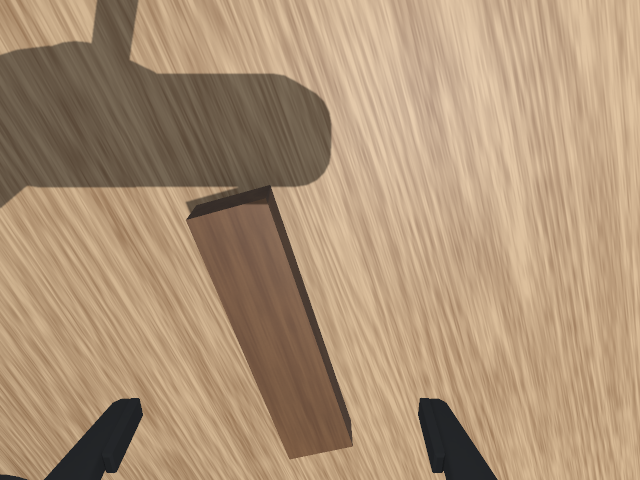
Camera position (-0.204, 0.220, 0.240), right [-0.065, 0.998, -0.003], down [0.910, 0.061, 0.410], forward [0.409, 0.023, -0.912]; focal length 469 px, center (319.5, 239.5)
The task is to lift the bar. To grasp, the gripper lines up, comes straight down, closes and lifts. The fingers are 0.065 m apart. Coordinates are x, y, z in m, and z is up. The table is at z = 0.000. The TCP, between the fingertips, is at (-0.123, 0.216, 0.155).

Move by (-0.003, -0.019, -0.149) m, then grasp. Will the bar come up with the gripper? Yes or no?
No

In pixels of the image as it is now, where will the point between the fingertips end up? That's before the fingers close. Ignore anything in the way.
(267, 190)

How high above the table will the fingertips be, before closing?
0.006 m

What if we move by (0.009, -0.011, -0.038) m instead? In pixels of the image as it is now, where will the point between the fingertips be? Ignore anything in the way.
(254, 337)

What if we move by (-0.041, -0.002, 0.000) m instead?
(278, 249)

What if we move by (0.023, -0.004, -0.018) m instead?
(270, 421)

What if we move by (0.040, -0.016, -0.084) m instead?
(256, 333)

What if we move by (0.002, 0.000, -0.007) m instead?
(281, 392)

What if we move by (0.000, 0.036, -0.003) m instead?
(427, 405)
